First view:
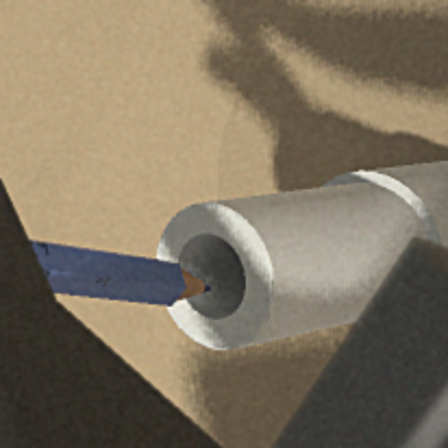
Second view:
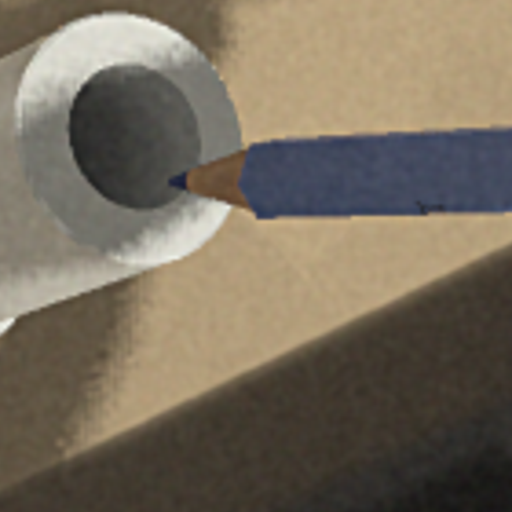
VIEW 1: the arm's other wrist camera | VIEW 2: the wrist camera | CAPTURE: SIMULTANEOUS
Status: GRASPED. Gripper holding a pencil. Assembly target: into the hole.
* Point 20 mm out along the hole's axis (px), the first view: (117, 292)
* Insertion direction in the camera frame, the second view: [-0.72, 0.30, 0.62]
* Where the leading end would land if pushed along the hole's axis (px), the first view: (242, 282)
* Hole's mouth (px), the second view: (136, 136)
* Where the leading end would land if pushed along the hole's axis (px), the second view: (124, 200)
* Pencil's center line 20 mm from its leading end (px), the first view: (128, 277)
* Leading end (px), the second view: (171, 182)
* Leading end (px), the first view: (209, 288)
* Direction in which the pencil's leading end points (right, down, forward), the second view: [-0.85, 0.09, 0.53]
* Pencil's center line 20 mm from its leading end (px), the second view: (349, 175)

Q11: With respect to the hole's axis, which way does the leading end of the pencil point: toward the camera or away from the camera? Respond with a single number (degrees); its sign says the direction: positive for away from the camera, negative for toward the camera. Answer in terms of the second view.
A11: -6

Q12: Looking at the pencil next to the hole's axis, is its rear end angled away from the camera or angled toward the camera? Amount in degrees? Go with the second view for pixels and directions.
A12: Away, 6°
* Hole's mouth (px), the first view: (210, 276)

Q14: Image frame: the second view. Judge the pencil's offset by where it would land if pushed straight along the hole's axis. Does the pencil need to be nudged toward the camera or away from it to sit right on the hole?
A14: Away from it
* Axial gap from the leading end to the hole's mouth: 7 mm
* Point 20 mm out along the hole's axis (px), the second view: (269, 78)

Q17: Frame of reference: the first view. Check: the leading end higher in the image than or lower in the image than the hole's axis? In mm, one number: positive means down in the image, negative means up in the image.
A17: 2

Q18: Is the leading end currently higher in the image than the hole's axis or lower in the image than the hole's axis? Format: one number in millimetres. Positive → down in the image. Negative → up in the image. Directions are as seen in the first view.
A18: 2

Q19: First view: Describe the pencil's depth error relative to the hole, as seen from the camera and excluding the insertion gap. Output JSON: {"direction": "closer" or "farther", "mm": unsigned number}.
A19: {"direction": "closer", "mm": 6}

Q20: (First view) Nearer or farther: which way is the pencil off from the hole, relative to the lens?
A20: Nearer

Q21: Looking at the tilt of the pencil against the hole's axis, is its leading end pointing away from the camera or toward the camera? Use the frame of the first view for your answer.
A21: Away

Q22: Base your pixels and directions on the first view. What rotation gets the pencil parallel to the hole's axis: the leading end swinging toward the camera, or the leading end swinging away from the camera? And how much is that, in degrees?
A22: Toward, 11°
